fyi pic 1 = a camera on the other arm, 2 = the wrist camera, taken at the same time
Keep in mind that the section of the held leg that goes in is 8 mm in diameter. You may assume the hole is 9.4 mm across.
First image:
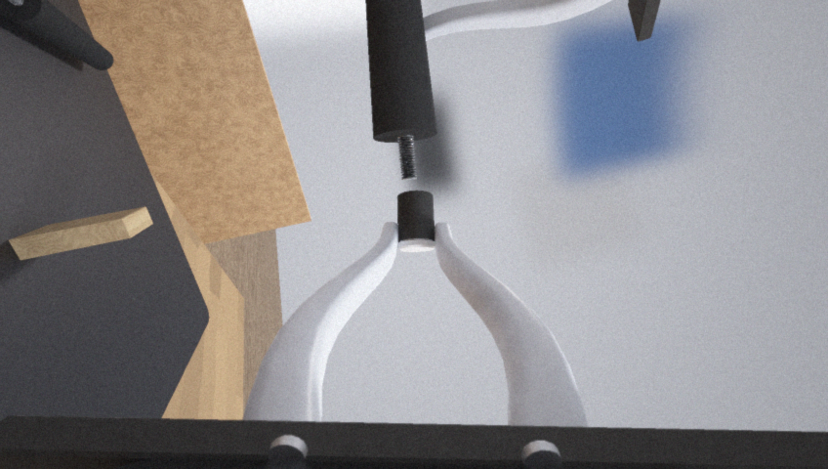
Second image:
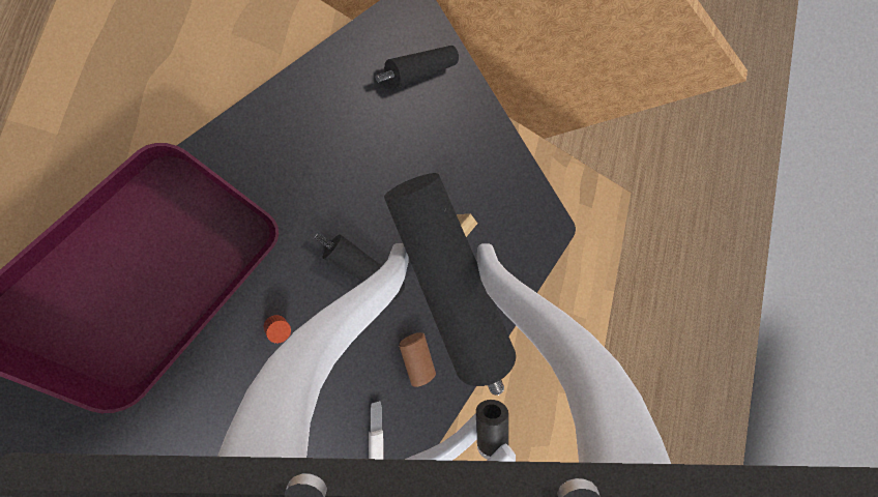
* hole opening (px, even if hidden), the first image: [415, 195]
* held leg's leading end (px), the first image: [409, 179]
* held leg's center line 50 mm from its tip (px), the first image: [399, 73]
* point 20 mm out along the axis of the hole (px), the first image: [413, 155]
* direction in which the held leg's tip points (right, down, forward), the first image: [0.09, 0.99, 0.08]
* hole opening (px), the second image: [492, 411]
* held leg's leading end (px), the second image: [497, 389]
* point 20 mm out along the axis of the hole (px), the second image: [491, 380]
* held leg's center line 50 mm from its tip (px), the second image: [465, 314]
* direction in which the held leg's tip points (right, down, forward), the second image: [0.36, 0.85, 0.38]
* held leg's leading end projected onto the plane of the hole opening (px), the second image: [497, 404]
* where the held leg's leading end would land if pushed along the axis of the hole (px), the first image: [409, 199]
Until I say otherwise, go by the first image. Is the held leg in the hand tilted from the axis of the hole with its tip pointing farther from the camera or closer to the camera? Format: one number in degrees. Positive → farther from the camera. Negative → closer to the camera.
+17
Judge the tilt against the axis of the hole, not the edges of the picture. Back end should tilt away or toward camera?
away
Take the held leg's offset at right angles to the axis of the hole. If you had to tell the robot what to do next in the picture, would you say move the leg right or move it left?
I'd say move it right.
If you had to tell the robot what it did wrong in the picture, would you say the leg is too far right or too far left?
I'd say it's too far left.
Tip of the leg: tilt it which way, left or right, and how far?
3° to the left
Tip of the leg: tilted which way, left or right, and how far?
3° to the right
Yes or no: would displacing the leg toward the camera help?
Yes
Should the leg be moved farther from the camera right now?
No
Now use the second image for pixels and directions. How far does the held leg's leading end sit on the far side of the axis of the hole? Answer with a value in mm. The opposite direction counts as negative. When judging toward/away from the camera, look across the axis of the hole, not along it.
+5
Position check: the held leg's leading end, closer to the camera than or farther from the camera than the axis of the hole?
farther
